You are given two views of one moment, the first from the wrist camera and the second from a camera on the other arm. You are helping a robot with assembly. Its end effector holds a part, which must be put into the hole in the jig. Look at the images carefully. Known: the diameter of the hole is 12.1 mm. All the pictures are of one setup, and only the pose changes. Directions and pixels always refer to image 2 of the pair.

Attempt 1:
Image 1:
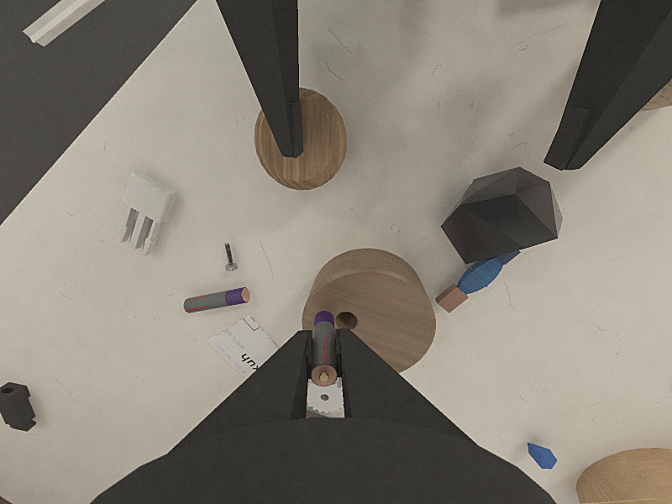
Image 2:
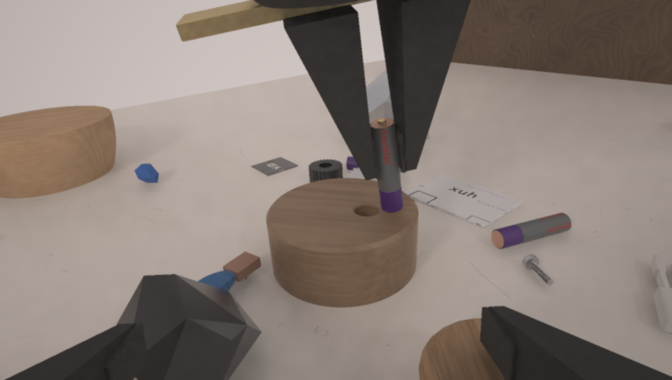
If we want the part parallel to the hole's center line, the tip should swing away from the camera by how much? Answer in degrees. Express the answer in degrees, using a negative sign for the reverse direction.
-10
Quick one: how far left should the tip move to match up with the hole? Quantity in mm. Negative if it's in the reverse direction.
12.0
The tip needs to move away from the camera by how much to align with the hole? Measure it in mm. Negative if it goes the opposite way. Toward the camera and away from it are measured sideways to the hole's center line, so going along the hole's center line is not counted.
0.0
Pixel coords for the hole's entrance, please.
(366, 209)

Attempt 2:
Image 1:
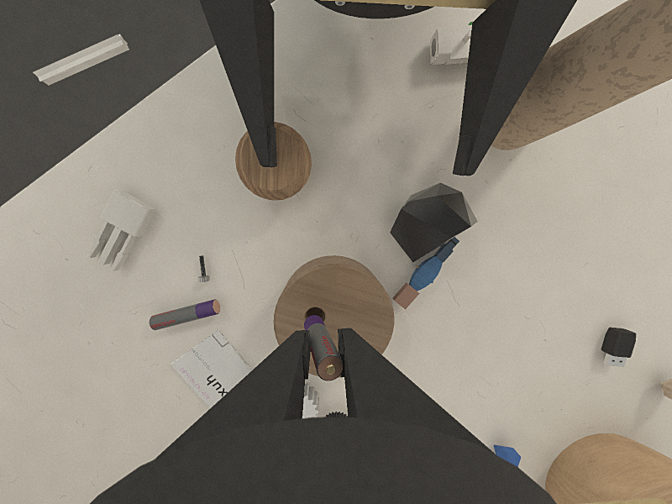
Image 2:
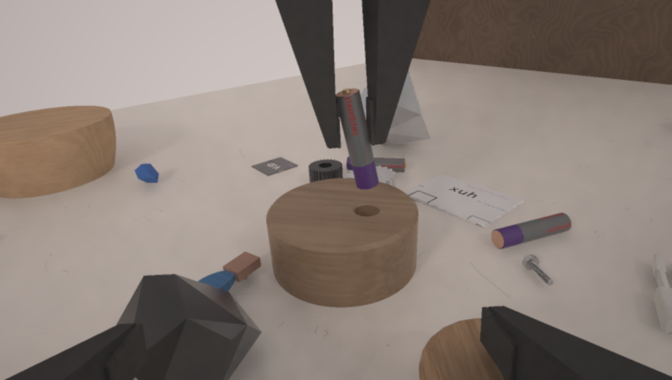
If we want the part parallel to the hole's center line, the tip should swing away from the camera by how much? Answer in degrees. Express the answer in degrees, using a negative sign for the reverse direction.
-4
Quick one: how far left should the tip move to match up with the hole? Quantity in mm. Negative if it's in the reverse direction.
0.6
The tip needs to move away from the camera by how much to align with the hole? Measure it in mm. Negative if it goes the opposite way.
2.2
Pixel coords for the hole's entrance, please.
(366, 209)

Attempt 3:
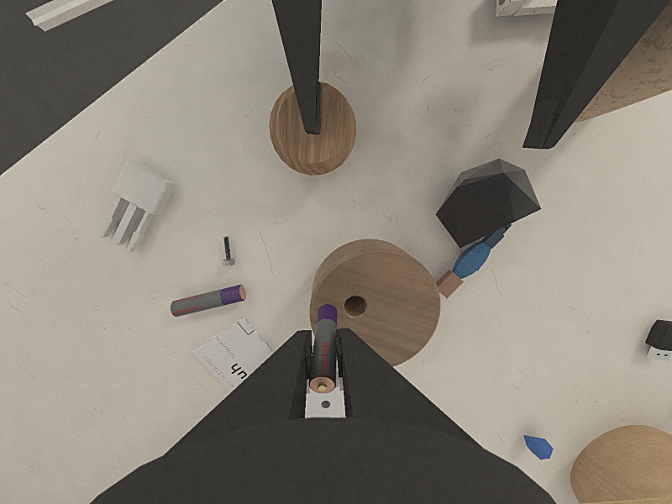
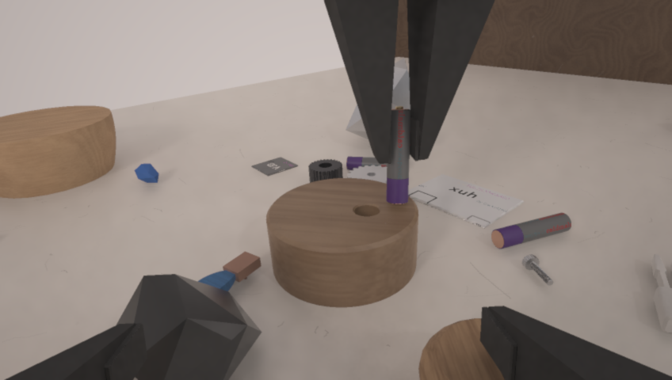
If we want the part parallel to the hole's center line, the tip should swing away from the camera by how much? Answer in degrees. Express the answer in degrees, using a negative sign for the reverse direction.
13
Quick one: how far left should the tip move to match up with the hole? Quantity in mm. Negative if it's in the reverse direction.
14.5
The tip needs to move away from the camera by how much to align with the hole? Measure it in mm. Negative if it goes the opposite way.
-4.7
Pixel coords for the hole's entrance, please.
(366, 209)

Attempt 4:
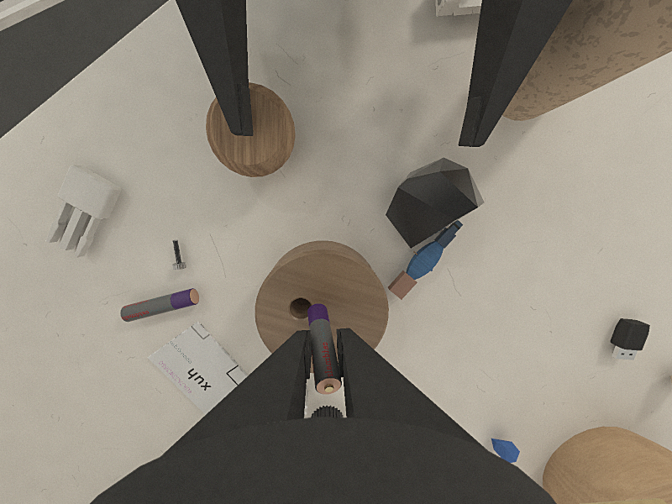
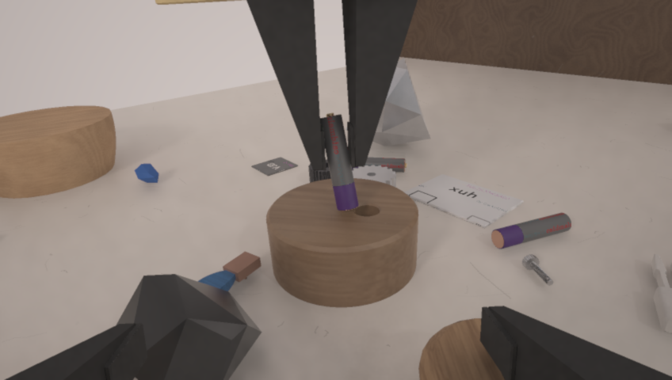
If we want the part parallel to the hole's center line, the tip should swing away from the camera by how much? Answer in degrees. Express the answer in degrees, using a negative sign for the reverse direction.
15
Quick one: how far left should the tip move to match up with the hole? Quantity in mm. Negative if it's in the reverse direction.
-9.0
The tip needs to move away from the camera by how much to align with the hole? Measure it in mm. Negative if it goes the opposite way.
0.8
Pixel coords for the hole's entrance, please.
(366, 209)
